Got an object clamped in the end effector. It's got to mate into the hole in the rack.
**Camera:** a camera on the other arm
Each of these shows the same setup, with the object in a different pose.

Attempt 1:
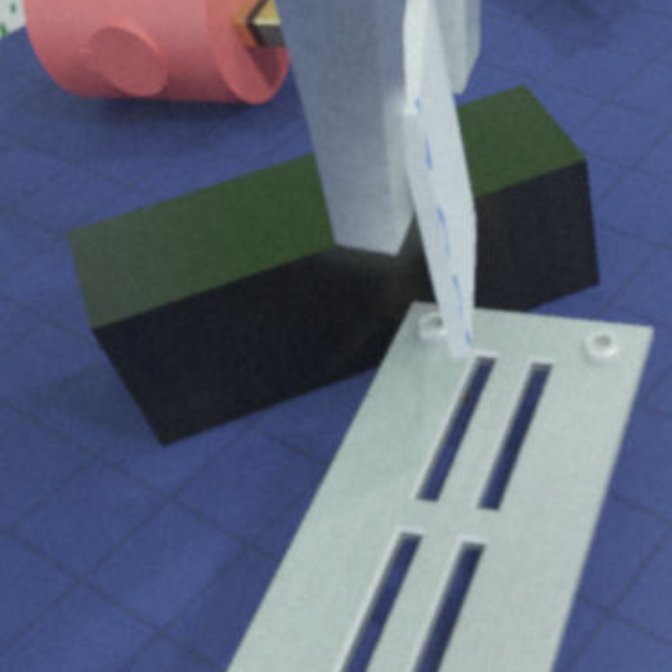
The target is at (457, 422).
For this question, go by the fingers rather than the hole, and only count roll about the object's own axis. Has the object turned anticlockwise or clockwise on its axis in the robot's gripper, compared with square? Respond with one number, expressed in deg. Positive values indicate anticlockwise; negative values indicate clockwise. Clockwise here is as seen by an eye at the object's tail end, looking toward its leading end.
12
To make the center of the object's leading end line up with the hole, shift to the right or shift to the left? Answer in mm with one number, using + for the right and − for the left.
-5
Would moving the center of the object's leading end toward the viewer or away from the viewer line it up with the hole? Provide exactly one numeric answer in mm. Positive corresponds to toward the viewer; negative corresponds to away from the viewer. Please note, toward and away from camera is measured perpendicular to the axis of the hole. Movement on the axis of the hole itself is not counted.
9
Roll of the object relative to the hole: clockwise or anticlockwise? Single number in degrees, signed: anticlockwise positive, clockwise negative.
16
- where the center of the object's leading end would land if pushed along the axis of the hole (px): (483, 366)
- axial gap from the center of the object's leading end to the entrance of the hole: 14 mm

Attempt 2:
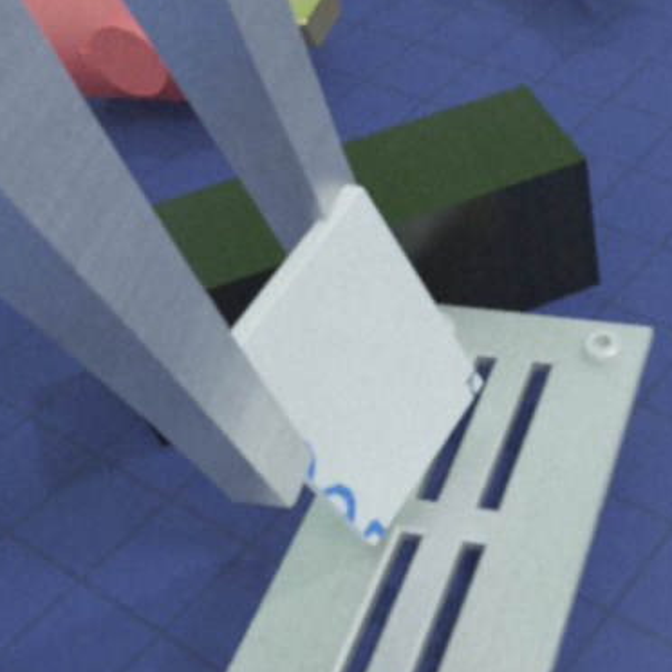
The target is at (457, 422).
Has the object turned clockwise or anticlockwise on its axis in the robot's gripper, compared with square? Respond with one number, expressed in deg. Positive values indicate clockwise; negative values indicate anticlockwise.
17
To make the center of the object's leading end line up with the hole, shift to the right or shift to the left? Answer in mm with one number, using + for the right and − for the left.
5
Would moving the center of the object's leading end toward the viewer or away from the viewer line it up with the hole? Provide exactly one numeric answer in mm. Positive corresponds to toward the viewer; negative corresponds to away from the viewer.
-8
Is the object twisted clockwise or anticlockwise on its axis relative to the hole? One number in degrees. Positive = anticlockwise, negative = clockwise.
-17
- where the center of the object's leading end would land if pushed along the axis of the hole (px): (430, 478)
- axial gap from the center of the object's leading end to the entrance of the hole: 3 mm

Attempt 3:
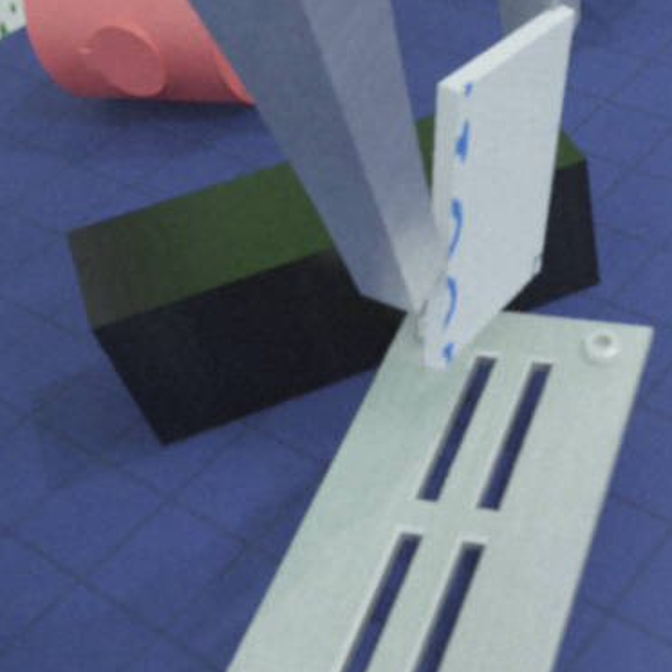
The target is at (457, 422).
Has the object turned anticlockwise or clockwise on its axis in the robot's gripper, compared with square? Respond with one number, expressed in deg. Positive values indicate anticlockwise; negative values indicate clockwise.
-3
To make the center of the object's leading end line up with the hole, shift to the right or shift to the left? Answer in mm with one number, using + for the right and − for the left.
-6
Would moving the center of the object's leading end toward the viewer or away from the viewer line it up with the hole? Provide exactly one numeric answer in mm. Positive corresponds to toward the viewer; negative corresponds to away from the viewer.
2
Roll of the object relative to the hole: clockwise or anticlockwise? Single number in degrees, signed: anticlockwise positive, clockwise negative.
-11
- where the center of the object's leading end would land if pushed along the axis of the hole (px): (503, 400)
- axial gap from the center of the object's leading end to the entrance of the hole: 14 mm

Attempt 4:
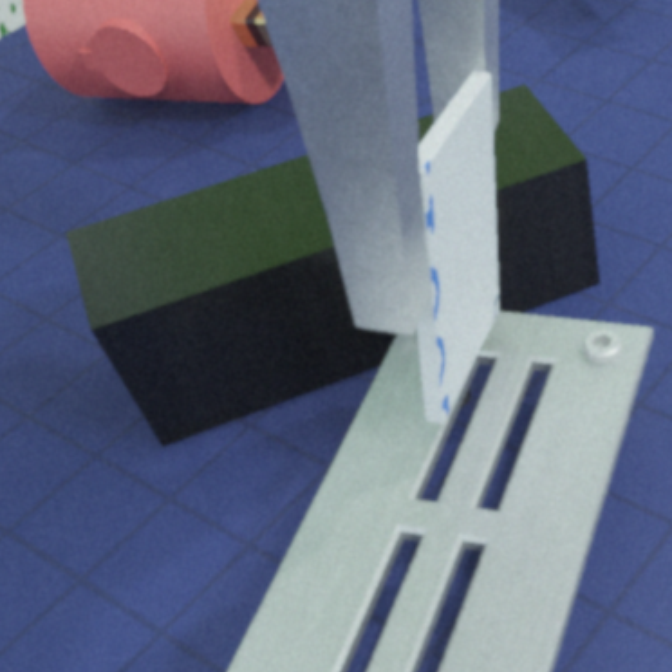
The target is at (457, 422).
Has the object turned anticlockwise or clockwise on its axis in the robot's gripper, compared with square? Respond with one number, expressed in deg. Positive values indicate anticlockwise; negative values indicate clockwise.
-2
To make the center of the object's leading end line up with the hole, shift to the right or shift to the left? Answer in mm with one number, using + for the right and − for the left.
-3
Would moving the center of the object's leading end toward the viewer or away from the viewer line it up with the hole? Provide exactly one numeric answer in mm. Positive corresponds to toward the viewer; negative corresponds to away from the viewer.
5
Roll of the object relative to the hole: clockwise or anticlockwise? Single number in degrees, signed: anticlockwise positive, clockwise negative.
2
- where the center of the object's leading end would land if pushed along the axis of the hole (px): (471, 388)
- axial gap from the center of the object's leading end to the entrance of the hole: 5 mm

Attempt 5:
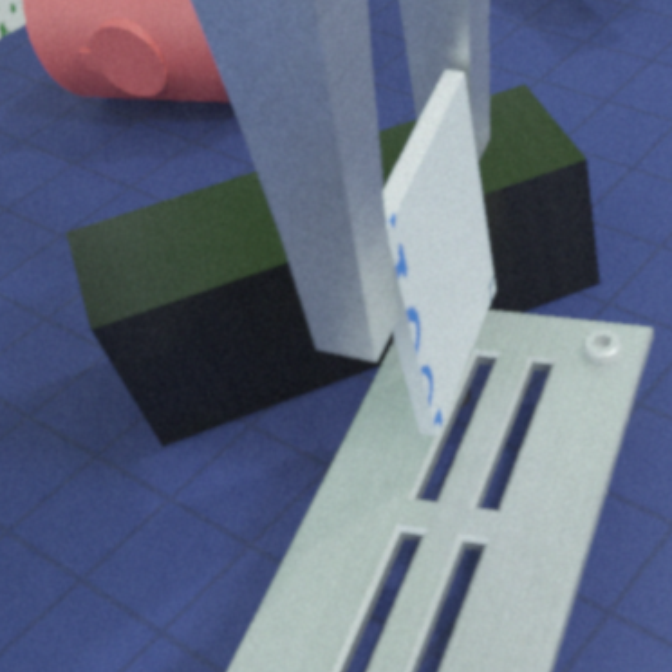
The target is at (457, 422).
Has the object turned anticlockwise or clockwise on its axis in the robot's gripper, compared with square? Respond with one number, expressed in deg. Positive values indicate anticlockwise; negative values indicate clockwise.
0
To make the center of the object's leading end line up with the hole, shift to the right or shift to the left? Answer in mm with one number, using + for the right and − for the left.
-2
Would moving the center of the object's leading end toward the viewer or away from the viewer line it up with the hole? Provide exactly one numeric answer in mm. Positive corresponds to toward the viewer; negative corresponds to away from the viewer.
4
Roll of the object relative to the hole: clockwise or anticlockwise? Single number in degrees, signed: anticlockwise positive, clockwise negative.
0
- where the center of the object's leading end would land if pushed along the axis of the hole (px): (469, 397)
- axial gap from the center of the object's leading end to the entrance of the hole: 7 mm

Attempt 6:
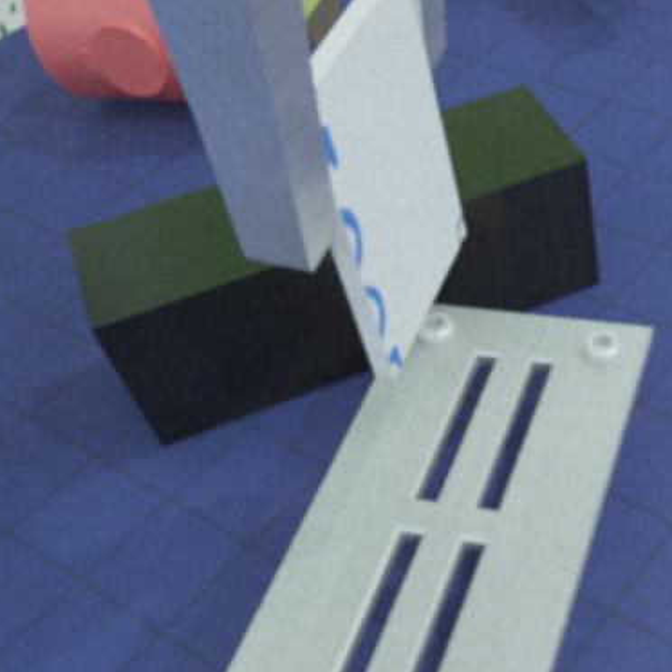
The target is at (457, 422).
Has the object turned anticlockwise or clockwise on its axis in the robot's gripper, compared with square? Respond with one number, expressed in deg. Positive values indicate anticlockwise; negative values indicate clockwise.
0
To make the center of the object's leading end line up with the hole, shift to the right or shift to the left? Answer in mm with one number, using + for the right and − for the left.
0
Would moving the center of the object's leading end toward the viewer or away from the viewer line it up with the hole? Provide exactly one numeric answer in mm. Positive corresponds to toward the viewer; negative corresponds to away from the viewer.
0
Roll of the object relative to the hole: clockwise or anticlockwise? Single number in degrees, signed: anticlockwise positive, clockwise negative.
0
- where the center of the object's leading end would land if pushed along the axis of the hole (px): (457, 422)
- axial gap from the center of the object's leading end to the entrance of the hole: 20 mm
